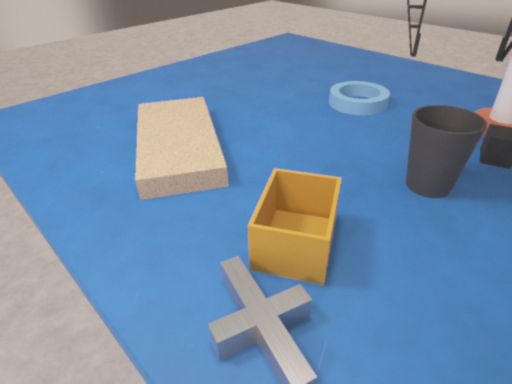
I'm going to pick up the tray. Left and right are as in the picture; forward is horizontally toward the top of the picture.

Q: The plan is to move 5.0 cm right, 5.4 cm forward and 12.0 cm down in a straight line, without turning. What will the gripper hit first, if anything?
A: The cup
